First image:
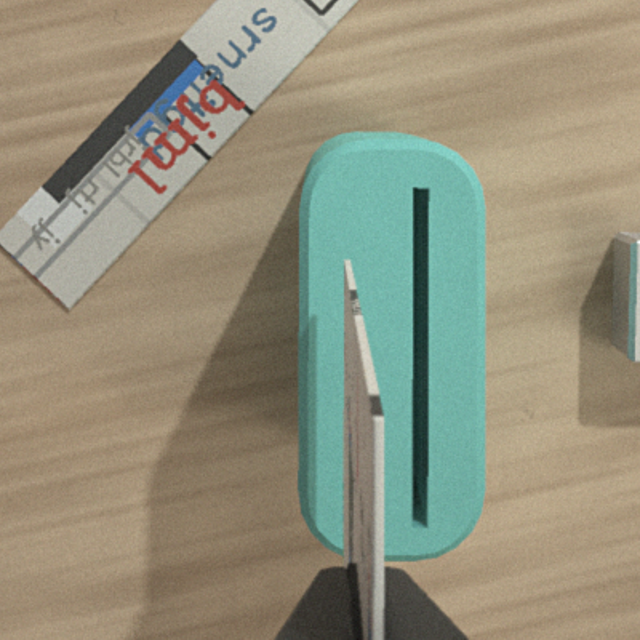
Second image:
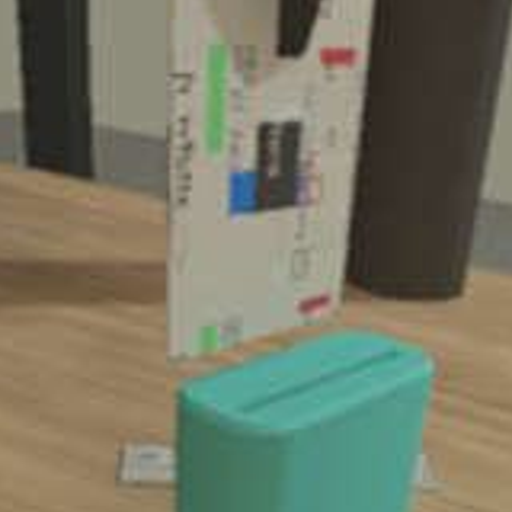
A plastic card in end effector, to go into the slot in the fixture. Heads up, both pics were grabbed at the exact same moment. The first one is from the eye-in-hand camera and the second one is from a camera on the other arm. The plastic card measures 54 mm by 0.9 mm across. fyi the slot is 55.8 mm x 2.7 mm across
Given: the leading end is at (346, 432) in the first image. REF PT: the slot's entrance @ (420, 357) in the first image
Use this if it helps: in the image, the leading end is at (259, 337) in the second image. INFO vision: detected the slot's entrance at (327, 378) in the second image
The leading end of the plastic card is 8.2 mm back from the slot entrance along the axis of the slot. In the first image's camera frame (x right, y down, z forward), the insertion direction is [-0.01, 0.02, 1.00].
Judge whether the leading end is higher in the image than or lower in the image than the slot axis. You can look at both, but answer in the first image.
Lower
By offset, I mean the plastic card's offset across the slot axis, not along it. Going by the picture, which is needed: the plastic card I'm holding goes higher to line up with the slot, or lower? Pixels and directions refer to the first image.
higher
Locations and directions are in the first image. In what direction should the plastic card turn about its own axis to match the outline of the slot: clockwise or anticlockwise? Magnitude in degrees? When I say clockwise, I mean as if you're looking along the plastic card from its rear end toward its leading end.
0°
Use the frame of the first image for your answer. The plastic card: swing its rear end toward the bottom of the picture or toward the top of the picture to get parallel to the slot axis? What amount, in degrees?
0°
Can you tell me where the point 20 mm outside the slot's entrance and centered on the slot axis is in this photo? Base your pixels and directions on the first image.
(433, 389)
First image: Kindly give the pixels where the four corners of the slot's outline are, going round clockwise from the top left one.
(413, 187), (429, 187), (428, 528), (411, 528)
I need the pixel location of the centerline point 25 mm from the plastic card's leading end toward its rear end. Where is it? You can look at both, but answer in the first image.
(351, 489)
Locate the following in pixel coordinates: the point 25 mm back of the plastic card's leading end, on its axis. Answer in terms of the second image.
(267, 222)
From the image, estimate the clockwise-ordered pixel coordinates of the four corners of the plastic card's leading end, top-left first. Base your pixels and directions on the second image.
(171, 362), (330, 314), (333, 315), (174, 363)
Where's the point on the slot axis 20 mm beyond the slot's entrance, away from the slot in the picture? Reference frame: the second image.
(336, 292)
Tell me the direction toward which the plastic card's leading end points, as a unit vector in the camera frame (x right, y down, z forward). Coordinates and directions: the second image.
[-0.10, 0.87, 0.48]
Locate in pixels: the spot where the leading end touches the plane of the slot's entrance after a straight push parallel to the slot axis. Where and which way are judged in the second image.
(257, 371)
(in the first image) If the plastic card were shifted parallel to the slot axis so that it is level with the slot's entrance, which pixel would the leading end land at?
(344, 417)
